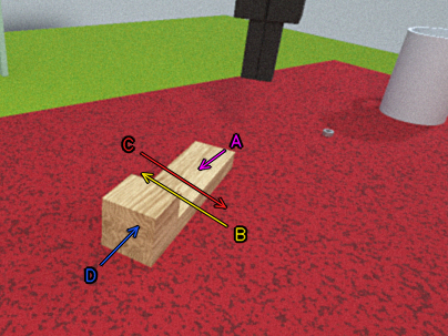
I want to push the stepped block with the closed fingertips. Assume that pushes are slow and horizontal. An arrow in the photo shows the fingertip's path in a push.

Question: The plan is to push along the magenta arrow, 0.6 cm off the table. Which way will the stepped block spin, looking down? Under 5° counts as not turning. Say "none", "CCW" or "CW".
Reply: none
